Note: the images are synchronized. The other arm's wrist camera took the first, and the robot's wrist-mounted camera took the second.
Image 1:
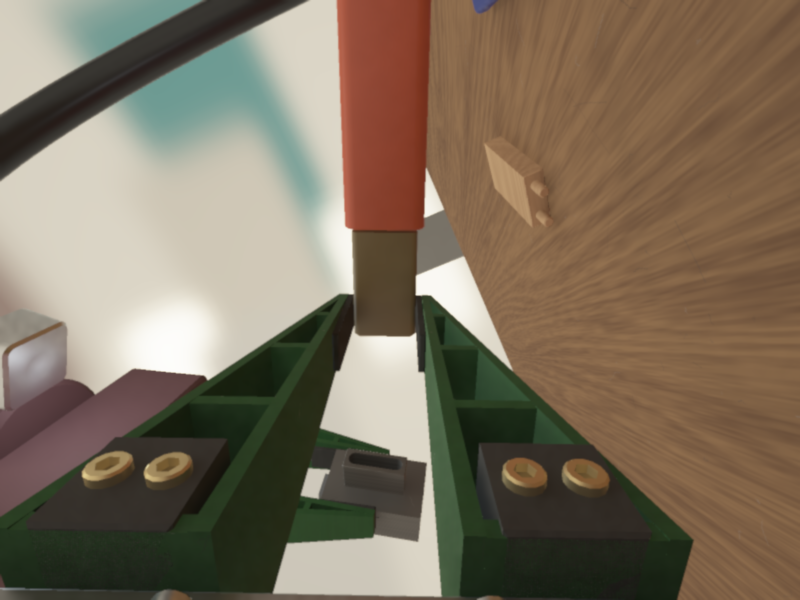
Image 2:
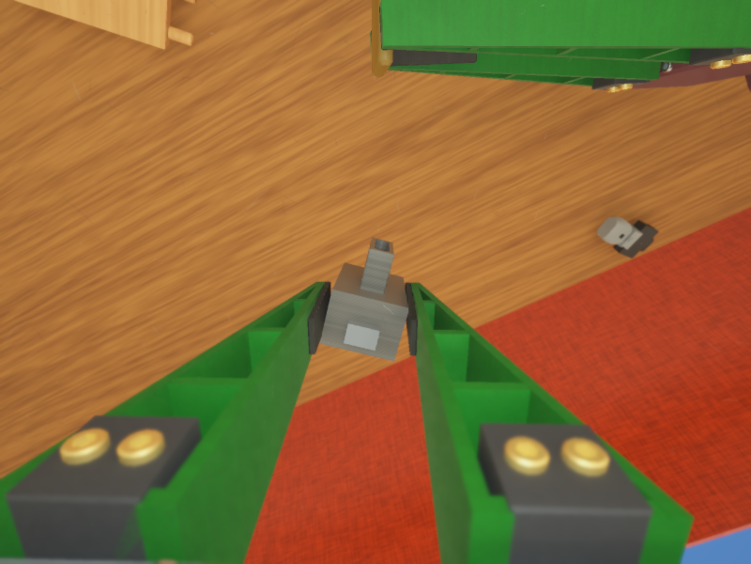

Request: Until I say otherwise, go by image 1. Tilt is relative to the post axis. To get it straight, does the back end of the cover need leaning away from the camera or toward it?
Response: Toward the camera
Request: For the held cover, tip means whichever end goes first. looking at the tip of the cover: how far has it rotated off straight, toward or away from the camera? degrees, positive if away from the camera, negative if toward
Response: -14°
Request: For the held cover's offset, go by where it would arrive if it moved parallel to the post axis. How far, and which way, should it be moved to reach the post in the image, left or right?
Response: 4.6 mm right
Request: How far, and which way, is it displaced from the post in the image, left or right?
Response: 4.6 mm left
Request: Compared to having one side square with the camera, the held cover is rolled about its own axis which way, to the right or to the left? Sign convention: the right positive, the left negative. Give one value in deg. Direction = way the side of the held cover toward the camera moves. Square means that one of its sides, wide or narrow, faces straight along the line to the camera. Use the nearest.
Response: -12
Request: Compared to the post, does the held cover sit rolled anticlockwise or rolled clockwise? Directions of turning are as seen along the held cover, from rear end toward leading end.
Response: Anticlockwise
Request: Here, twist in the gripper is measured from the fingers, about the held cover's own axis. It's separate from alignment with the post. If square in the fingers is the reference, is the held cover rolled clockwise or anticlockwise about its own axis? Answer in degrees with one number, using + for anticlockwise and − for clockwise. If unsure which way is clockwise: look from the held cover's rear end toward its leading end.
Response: 0
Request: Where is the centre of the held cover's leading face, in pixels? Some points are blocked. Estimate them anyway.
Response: (375, 461)
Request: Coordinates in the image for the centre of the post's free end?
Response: (384, 335)
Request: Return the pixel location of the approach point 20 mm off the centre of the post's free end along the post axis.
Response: (385, 377)
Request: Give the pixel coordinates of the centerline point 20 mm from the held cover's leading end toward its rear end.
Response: (375, 485)
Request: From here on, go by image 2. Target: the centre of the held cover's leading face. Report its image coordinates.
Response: (382, 245)
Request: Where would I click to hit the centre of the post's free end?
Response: (381, 71)
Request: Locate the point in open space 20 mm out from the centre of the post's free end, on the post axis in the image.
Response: (381, 129)
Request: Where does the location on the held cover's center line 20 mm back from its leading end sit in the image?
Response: (370, 290)
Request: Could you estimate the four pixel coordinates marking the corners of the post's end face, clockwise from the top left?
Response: (381, 65), (389, 65), (381, 77), (374, 76)
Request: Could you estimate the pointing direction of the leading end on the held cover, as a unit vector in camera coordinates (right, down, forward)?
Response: [0.24, -0.94, -0.25]
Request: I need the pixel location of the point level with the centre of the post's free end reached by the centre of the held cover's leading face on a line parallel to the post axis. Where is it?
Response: (383, 68)
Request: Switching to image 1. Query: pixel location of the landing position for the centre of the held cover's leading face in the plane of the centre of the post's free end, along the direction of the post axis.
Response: (373, 335)
